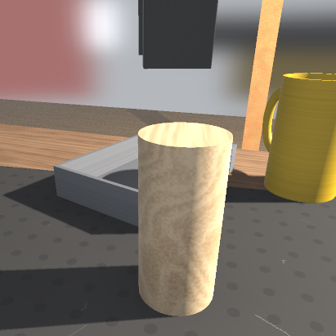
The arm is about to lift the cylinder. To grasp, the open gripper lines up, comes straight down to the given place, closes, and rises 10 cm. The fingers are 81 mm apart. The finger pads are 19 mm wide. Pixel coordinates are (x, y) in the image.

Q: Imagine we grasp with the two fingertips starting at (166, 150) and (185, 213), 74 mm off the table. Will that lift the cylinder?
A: Yes
